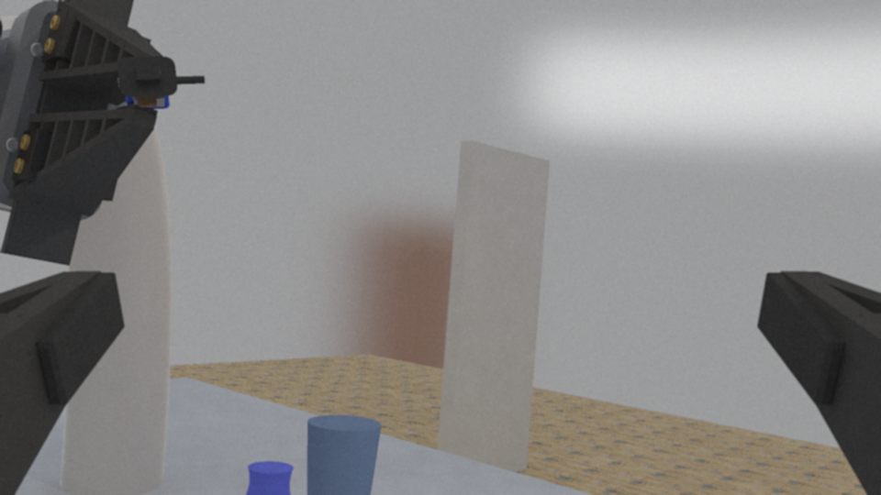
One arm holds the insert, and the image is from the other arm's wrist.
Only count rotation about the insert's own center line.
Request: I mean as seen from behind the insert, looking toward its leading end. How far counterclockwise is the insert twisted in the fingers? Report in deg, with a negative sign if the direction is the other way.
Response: -18
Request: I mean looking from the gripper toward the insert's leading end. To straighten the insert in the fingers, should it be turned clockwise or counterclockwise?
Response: Counterclockwise
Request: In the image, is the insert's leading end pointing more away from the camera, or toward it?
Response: Toward
